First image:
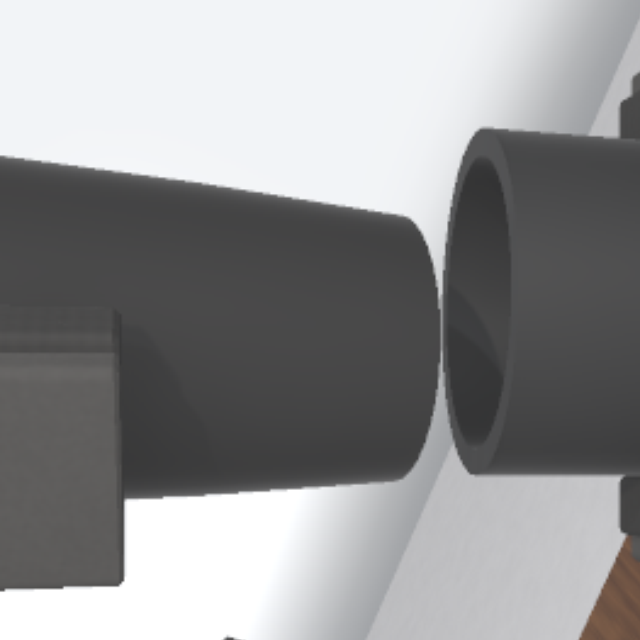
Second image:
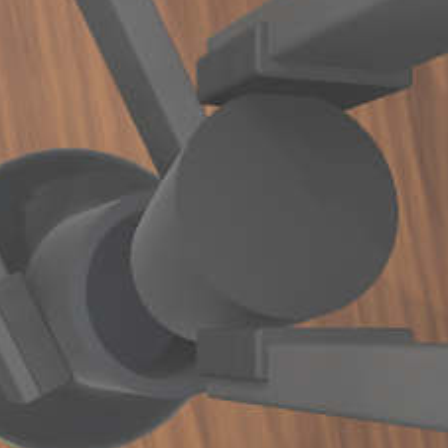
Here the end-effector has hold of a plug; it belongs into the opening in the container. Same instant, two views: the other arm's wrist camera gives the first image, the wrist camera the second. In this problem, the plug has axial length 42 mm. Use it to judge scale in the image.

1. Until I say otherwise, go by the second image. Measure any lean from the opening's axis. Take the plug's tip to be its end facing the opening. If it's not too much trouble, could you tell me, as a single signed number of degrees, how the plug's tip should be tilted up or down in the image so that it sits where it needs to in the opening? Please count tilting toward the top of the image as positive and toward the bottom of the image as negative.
+9°

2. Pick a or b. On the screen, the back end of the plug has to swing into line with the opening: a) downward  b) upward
a

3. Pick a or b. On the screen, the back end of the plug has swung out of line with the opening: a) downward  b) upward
b

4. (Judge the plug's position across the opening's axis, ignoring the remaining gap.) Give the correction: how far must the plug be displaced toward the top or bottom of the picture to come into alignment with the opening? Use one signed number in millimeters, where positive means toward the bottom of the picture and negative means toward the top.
+4 mm

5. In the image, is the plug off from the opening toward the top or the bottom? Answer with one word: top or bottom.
top

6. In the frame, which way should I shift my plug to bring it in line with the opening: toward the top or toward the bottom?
bottom

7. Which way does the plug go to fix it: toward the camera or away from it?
Toward the camera, 4 mm.

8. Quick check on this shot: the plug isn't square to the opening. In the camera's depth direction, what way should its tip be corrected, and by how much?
Toward the camera, 3°

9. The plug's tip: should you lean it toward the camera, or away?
toward

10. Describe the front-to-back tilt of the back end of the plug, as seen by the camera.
Leaning toward the camera
